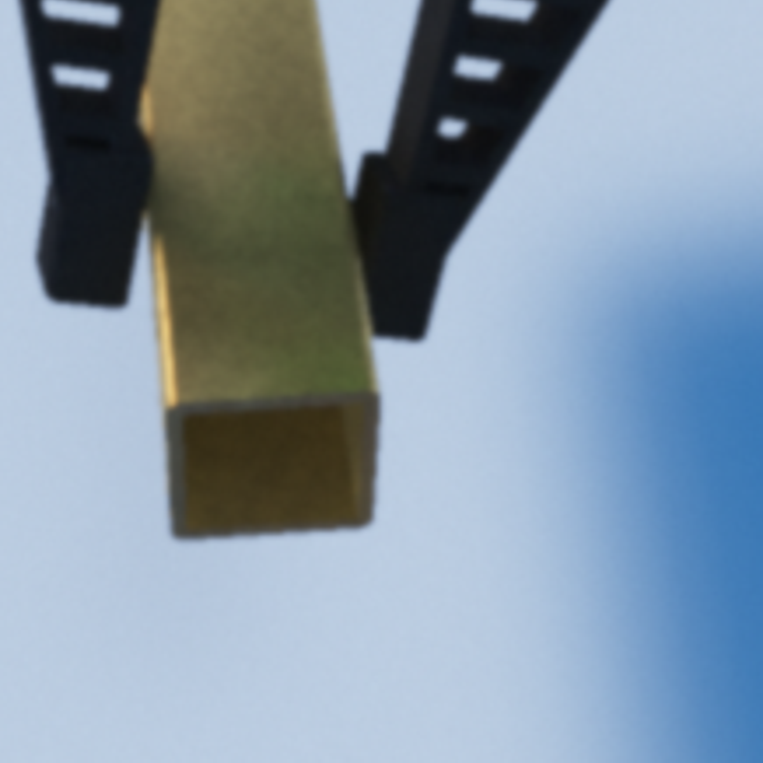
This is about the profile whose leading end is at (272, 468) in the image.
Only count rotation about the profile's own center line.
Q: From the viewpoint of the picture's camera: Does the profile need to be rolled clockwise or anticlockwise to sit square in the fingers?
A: Clockwise

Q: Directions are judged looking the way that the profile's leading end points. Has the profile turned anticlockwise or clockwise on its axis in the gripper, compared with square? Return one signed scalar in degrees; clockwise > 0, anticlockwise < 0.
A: 15
